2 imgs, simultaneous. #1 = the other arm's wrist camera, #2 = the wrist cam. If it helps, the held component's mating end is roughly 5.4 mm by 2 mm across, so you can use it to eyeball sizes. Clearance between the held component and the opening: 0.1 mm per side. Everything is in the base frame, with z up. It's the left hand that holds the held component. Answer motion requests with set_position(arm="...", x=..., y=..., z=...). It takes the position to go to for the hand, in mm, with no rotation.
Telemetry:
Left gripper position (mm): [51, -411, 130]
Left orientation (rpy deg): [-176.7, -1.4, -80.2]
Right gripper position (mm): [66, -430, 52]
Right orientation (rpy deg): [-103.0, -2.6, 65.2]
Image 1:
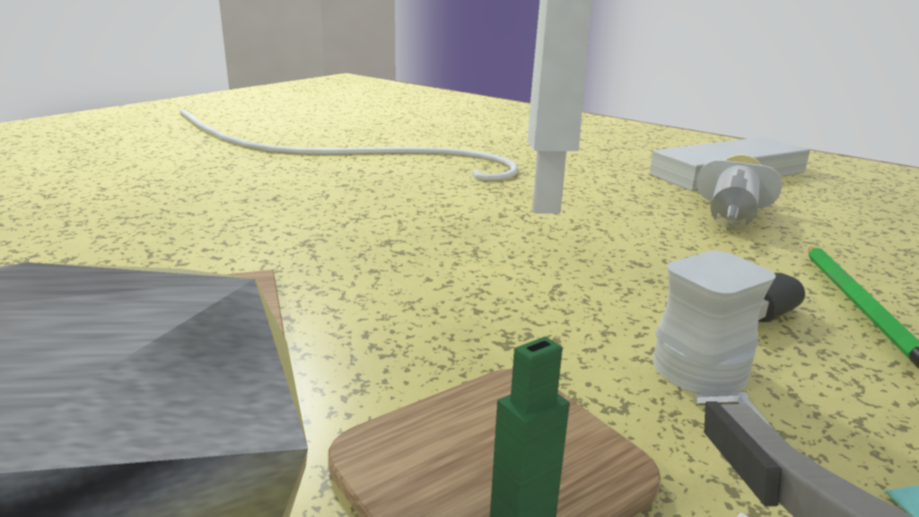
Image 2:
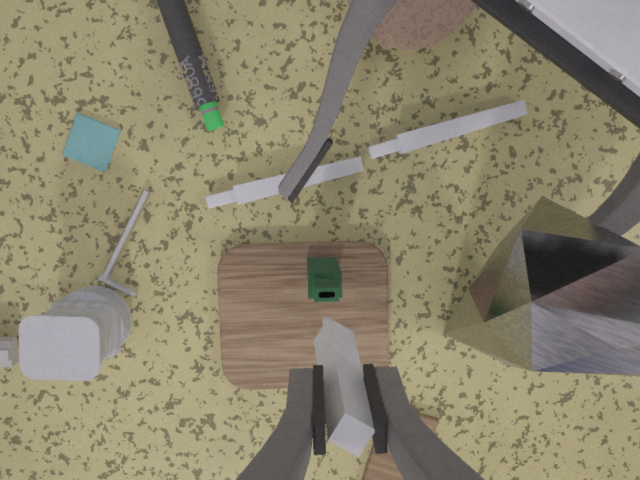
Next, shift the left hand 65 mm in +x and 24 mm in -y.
set_position(arm="left", x=116, y=-435, z=130)
